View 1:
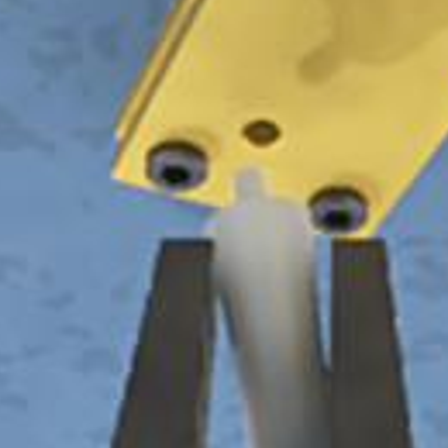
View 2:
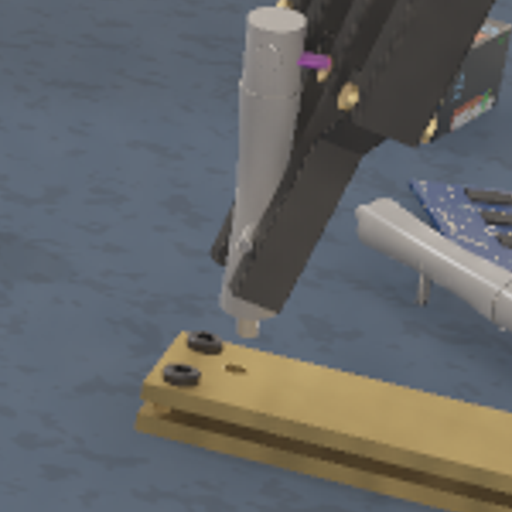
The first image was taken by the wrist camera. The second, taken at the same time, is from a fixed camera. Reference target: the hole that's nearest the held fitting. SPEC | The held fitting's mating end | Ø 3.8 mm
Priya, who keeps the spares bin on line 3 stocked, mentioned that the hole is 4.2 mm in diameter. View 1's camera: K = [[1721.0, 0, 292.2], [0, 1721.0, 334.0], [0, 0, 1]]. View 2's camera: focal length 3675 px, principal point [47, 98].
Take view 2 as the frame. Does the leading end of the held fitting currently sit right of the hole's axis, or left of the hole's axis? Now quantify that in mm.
1 mm right
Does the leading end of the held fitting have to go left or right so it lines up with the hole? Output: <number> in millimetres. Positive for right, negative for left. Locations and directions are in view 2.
-1
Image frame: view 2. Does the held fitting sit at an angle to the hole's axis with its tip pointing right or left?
right
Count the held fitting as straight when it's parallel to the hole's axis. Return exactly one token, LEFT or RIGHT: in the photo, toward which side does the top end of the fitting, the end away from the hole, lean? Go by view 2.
LEFT
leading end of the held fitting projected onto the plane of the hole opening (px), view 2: [240, 367]
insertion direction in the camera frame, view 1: [0.01, -0.82, 0.57]
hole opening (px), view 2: [236, 369]
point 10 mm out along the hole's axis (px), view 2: [245, 317]
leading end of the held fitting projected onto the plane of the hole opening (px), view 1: [251, 127]
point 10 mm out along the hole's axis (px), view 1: [260, 209]
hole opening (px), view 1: [262, 134]
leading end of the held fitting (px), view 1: [249, 176]
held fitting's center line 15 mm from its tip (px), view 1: [270, 305]
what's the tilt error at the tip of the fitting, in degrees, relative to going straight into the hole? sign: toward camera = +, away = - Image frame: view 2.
-11°
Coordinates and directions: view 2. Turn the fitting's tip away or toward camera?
toward
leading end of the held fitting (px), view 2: [247, 333]
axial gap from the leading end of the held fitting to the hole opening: 7 mm
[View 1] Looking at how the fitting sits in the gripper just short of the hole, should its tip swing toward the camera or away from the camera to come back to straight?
Its tip should swing 7° away from the camera.
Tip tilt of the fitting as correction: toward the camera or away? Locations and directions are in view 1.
As correction, the tip should be tilted 7° away from the camera.
